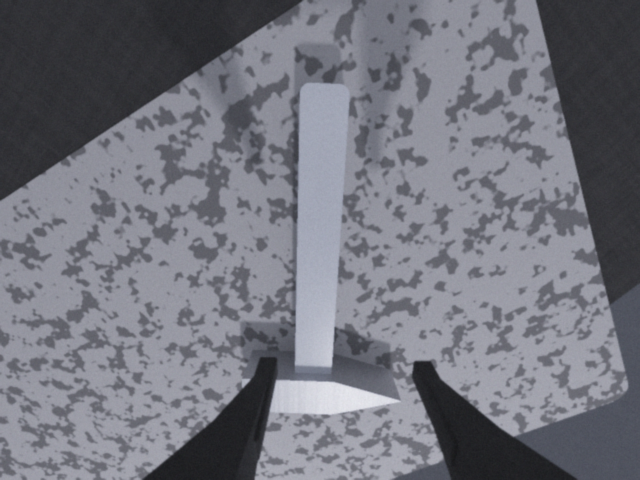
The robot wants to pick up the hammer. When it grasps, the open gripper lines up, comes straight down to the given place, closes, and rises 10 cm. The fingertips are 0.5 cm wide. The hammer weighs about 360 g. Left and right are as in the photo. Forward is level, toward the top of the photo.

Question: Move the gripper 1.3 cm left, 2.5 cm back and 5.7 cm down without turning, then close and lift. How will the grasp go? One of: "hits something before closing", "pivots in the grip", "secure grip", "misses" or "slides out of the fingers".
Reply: secure grip

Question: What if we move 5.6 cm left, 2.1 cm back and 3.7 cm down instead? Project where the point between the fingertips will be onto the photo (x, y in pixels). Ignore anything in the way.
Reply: (230, 345)

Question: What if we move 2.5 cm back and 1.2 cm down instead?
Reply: (340, 392)
